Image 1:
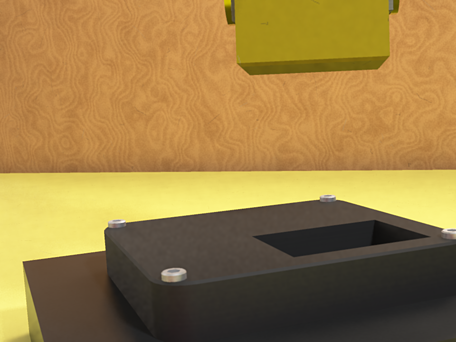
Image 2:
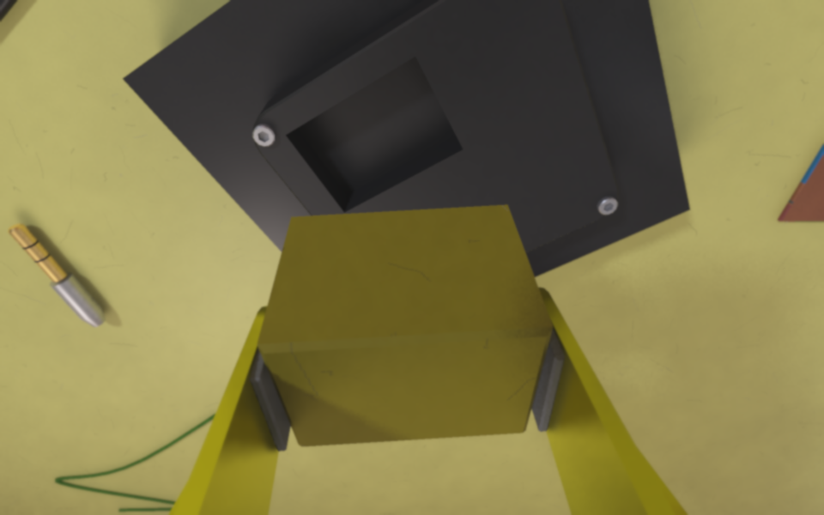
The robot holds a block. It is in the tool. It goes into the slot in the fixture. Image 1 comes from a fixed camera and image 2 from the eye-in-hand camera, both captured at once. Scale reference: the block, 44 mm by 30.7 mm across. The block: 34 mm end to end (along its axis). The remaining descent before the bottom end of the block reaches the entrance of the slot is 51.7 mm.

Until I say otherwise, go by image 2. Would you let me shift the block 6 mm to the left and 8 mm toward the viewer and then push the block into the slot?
Not yet. Swing the block's rear end 5° toward the viewer, pivoting on its leading end. Roll it 27° anticlockwise, as seen from its rear end. Then make that move, and push it straight in.
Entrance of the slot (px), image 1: (338, 236)
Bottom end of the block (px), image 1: (312, 68)
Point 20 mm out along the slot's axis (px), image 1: (335, 172)
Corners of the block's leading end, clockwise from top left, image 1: (240, 66), (386, 59), (377, 69), (249, 75)
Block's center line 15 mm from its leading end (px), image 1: (311, 19)
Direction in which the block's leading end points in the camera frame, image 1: [0.03, 1.00, 0.04]
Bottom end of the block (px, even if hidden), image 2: (403, 264)
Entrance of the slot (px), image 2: (376, 142)
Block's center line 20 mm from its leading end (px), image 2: (406, 332)
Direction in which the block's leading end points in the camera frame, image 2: [-0.05, -0.65, 0.76]
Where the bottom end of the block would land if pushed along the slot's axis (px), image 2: (396, 167)
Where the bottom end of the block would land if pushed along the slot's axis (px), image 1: (319, 231)
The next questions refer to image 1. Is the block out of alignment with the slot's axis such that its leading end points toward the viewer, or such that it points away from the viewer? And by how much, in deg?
5° toward
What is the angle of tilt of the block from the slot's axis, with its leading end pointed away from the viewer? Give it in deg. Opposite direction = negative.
-5
